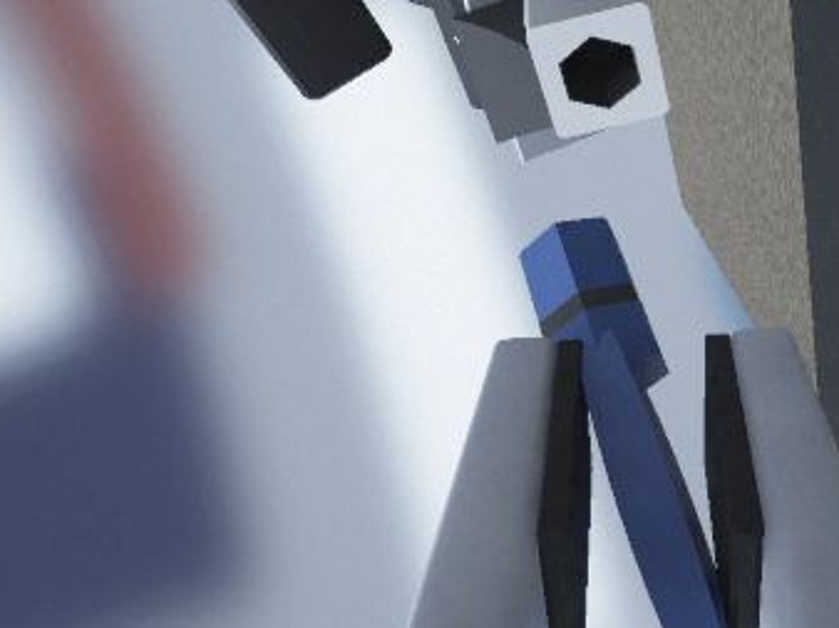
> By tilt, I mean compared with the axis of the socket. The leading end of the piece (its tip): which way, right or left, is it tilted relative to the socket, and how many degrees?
Left, 11.5°
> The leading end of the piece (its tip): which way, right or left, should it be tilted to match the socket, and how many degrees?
Right, 11.5°
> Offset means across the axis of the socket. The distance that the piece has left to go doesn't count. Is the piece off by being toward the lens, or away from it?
Away from the lens, 2.6 mm.
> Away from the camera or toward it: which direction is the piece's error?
Away from the camera.
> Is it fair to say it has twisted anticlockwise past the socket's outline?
Yes
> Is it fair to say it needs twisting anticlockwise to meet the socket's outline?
No
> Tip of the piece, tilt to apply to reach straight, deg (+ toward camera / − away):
-17.0°
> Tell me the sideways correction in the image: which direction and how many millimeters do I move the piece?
Right, 6.1 mm
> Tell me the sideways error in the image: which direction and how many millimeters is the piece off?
Left, 6.1 mm
